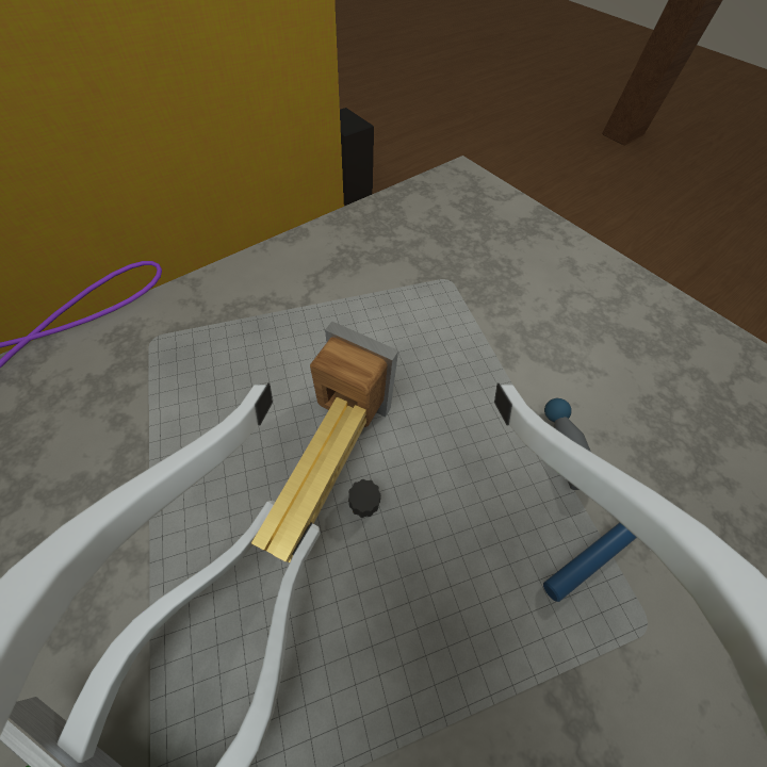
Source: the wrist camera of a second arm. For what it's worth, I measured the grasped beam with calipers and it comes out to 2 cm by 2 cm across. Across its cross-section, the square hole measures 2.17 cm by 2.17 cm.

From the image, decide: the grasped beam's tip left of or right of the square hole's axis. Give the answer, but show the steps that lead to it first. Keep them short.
Tip at (351, 410), square hole at (340, 403)
Gap along the axis ≈ 1.2 mm
Pushed straight in, it lands at (352, 408)
Its miss has a component of 13.7 px right
Scale that way ≈ 1.57 px/mm
Offset = 13.7 / 1.57 = 8.7 mm
Answer: right
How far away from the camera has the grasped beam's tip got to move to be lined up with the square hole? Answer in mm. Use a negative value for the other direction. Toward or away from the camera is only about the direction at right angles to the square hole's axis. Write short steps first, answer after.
Tip at (351, 410), square hole at (340, 403)
Gap along the axis ≈ 1.2 mm
Pushed straight in, it lands at (352, 408)
Its miss has a component of 2.2 px towards the camera
Scale that way ≈ 0.62 px/mm
Offset = 2.2 / 0.62 = 3.5 mm
Answer: 3.5
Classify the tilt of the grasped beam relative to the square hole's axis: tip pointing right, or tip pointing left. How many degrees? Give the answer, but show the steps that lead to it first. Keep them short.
Tip at (351, 410)
50 mm back along its center line: (312, 482)
If it were straight, that would be at (307, 478)
The difference has a component of 5.5 px right
At about 1.76 px/mm, that's 5.5 / 1.76 = 3.1 mm
Its rear end leans asin(3.1 / 50) = 4° that way, so its tip points left
Answer: left, 4°
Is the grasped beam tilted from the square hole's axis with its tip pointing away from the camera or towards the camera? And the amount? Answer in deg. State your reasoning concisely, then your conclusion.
If it were straight, the grasped beam would be seen about 67° from end-on
It's seen about 69° from end-on
Its rear end leans 69 - 67 = 2° away from the camera, so its tip points towards the camera
Answer: towards, 2°
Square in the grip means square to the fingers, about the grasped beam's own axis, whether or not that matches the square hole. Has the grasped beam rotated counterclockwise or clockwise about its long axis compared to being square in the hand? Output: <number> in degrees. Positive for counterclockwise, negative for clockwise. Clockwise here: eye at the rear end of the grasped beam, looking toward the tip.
0
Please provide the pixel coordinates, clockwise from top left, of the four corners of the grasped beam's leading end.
(336, 396), (366, 409), (366, 422), (338, 410)
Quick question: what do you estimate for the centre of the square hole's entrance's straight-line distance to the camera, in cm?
24.2 cm
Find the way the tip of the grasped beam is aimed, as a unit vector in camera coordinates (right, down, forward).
[0.42, -0.79, 0.45]
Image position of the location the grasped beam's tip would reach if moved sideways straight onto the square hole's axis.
(339, 404)
